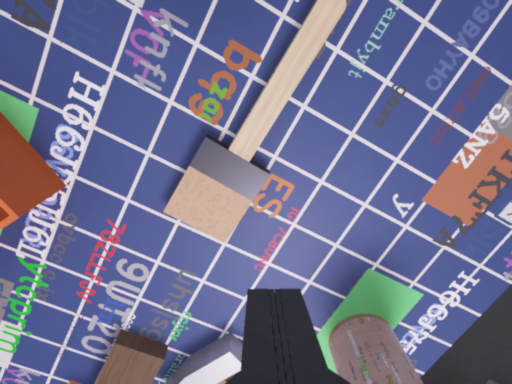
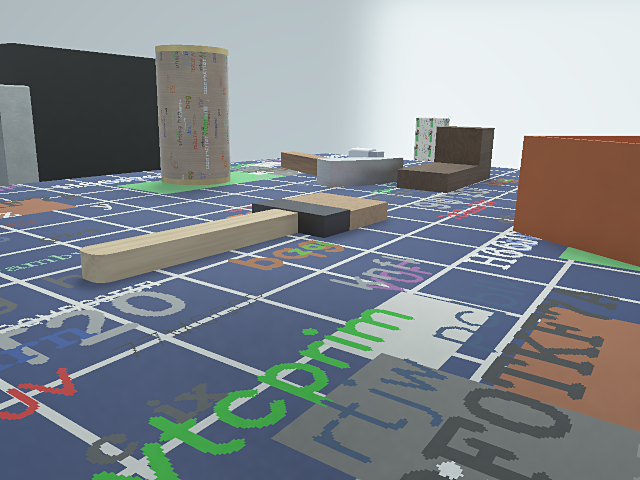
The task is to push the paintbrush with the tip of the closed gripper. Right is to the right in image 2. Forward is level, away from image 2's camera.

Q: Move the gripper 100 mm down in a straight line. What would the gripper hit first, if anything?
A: Nothing
